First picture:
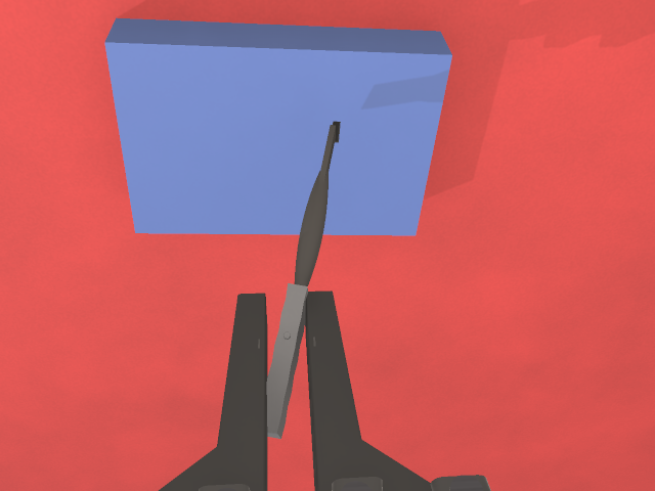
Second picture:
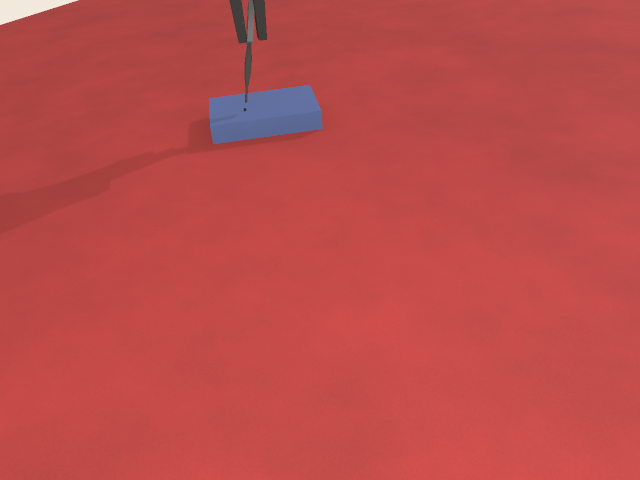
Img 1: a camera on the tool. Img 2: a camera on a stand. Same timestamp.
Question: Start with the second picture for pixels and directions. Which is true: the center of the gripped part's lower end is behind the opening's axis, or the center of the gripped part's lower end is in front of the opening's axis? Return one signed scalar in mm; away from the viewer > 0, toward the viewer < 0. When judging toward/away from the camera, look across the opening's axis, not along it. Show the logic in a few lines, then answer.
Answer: The second picture: tip at (246, 102), opening at (244, 109)
The first picture: tip at (333, 131), opening at (335, 132)
Let g be the gap along the axis, d the offset away from the second picture's camera, and s the offset to the right in the second picture
s ≈ 1.4 mm
In the second picture it looks 4.5 mm out along the axis: 0.93 g + 0.36 d = 4.5
In the first picture it looks -0.3 mm out along the axis: 0.52 g + 0.84 d - 0.18 s = -0.3
Solving: g = 6.4 mm, d = -4.0 mm
So: -4.0
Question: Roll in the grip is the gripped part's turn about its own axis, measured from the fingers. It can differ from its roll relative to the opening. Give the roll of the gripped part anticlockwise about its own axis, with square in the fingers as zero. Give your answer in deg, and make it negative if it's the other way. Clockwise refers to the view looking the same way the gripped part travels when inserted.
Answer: 3
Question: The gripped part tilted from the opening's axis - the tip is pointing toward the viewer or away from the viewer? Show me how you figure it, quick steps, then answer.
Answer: If it were straight, the gripped part would be seen about 69° from end-on
It's seen about 98° from end-on
Its rear end leans 98 - 69 = 29° away from the viewer, so its tip points toward the viewer
So: Toward
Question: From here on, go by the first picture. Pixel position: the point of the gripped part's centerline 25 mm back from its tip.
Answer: (310, 238)
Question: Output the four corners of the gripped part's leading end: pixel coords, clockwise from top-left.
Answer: (330, 124), (335, 125), (335, 137), (330, 136)
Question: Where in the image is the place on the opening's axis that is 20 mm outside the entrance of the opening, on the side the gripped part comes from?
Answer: (343, 184)
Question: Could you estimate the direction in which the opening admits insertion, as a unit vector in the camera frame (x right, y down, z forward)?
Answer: [-0.07, -0.65, 0.76]
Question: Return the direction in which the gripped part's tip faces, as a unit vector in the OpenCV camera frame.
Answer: [0.18, -0.91, 0.37]
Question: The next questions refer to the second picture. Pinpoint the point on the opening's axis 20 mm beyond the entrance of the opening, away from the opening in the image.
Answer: (240, 79)
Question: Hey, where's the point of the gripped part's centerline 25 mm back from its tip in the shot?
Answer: (248, 61)
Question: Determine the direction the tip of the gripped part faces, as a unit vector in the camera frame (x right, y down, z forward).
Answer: [-0.06, 0.99, 0.09]
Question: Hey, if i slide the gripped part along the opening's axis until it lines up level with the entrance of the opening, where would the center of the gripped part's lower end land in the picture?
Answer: (247, 111)
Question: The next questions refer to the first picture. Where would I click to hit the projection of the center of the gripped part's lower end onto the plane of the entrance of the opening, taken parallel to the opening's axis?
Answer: (330, 115)
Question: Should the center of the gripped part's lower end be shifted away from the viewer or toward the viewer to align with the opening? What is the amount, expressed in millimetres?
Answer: 4.2 mm away
